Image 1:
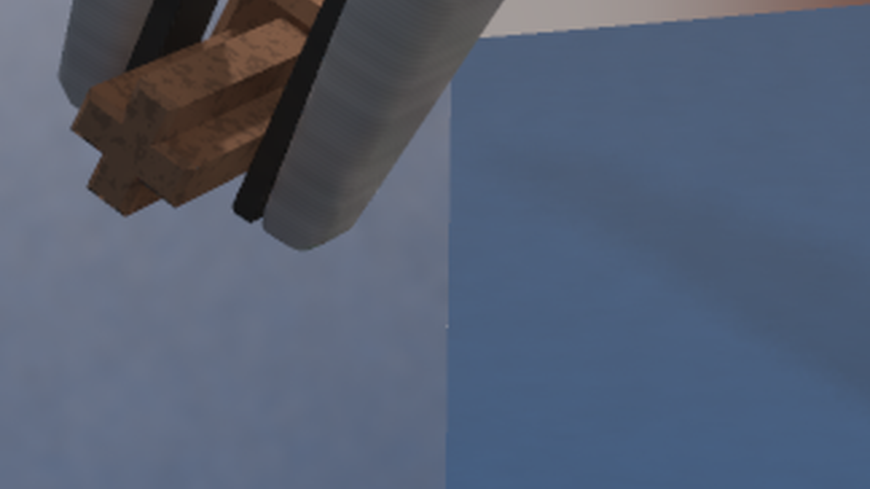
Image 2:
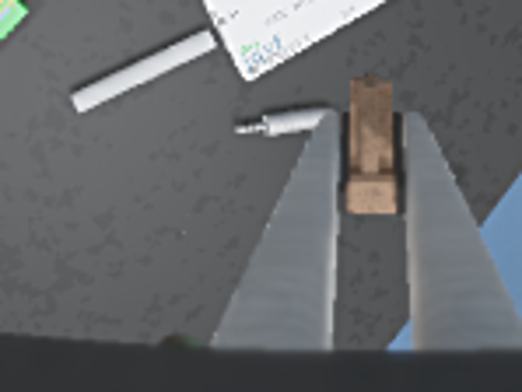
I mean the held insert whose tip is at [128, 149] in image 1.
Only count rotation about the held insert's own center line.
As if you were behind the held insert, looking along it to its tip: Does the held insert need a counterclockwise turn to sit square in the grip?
No
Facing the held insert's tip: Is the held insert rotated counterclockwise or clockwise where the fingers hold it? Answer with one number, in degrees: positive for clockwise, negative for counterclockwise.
+4
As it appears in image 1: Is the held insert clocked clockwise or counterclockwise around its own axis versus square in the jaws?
Clockwise
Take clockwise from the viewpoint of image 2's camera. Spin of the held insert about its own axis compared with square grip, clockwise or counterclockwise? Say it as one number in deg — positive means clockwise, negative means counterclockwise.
+4
